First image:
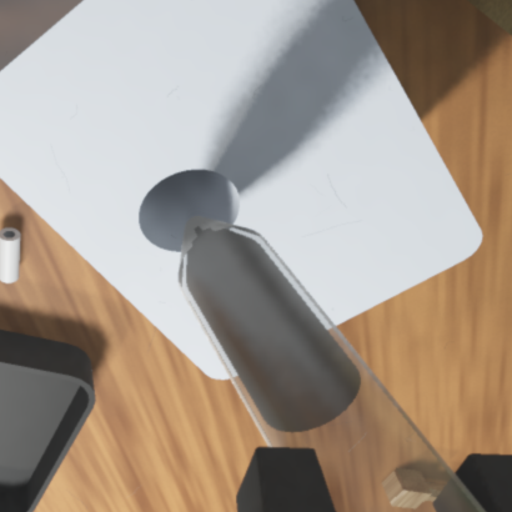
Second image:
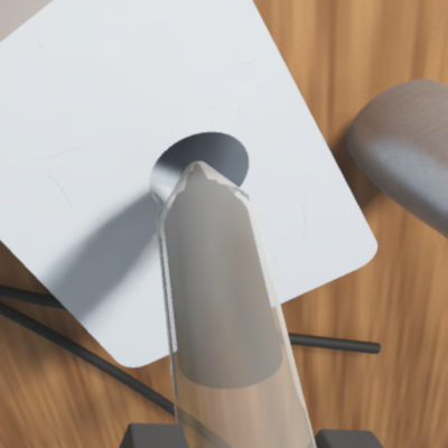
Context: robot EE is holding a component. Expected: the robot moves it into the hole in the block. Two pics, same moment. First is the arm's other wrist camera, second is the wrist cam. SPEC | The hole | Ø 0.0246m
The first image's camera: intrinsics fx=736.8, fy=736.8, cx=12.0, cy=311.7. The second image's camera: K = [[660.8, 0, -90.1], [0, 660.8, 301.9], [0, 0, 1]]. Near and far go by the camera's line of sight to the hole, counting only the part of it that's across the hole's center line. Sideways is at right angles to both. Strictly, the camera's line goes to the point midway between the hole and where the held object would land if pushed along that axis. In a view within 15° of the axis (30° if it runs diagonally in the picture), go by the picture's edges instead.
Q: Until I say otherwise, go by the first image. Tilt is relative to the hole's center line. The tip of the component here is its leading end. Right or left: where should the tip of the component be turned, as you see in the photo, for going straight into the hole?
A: right
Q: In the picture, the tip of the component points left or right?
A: left
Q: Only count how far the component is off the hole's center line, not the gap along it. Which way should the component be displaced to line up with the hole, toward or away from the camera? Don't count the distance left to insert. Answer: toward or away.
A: toward
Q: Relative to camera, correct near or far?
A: Near
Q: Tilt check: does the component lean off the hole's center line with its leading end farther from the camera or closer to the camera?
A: farther
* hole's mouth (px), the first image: (188, 212)
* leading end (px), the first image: (195, 225)
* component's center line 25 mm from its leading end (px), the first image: (233, 282)
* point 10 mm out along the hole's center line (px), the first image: (196, 237)
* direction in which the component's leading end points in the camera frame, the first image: [-0.14, -0.59, 0.79]
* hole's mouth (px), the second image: (198, 174)
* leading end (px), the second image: (196, 169)
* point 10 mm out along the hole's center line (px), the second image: (209, 196)
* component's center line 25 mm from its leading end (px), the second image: (207, 235)
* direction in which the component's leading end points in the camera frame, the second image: [0.18, -0.74, 0.65]
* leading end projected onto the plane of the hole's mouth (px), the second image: (194, 165)
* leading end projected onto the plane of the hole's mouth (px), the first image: (193, 221)
